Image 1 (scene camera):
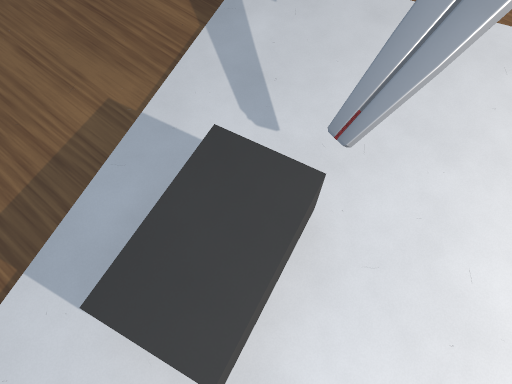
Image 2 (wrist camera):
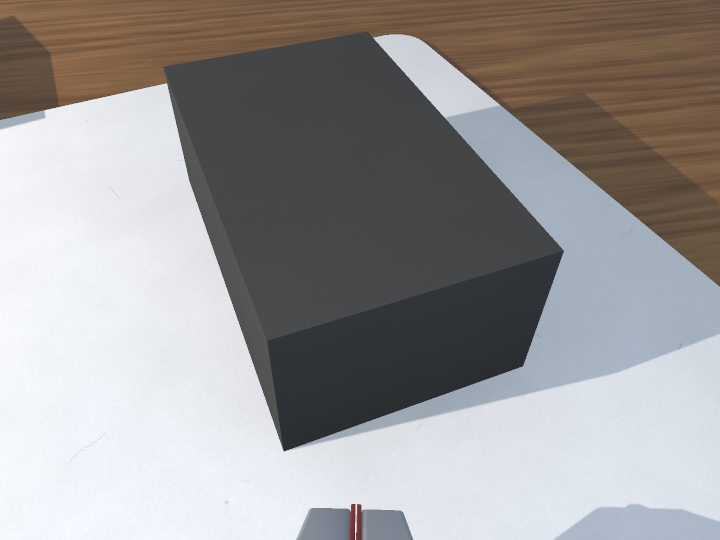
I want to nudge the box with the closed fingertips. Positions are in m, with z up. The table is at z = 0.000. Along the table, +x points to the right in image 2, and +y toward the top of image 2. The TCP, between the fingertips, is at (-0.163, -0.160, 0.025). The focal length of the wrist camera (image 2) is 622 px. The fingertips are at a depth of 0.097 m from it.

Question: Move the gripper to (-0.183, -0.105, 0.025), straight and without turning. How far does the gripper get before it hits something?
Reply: About 0.027 m

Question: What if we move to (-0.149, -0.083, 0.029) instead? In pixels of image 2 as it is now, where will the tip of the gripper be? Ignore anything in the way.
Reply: (416, 195)

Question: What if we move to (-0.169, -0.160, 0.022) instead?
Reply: (320, 537)

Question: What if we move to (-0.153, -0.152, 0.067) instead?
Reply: (448, 323)
